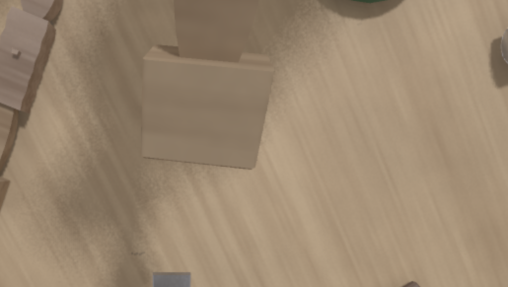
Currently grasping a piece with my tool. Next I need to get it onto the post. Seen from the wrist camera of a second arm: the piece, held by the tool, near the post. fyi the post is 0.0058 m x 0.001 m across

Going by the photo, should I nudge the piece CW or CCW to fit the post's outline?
Nudge it 6° CCW.
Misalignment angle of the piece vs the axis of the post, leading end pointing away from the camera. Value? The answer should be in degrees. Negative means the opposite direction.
13
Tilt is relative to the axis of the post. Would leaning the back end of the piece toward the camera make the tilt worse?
Yes
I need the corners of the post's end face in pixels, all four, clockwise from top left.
(152, 272), (190, 272), (191, 275), (152, 275)
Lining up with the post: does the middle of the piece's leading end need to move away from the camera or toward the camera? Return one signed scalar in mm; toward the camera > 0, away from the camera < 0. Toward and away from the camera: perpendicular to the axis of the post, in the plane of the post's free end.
0
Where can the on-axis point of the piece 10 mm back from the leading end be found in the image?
(207, 72)
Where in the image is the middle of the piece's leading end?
(199, 149)
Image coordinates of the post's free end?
(171, 273)
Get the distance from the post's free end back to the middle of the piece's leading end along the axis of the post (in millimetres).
19 mm
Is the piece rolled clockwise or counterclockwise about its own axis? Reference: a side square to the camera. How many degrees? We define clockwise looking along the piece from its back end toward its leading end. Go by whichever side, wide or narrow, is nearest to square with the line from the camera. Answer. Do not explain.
Clockwise, 1 degree
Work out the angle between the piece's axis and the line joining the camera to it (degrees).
67 degrees
